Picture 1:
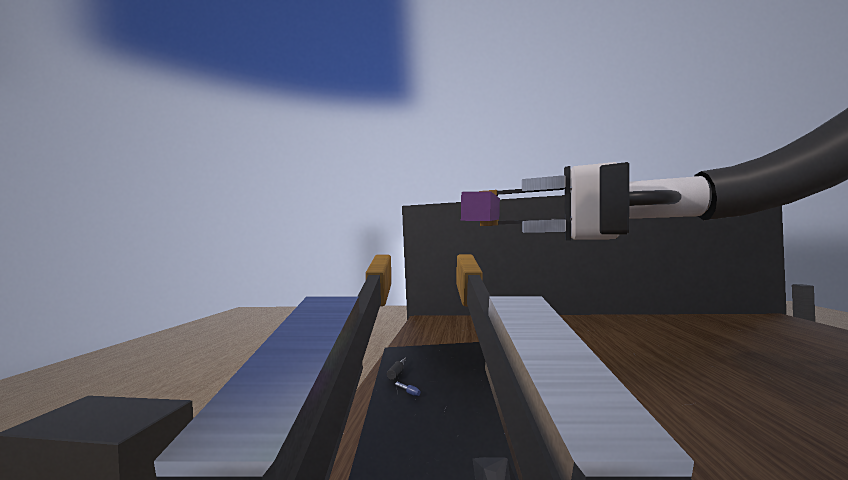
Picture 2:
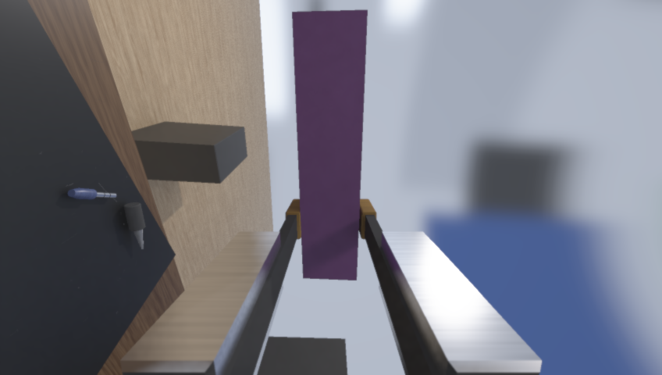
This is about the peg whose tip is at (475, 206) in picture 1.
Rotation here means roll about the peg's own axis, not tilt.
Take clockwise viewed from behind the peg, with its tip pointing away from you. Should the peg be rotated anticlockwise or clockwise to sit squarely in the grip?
Clockwise
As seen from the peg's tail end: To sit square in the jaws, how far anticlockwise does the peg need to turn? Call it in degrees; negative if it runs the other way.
-3.4
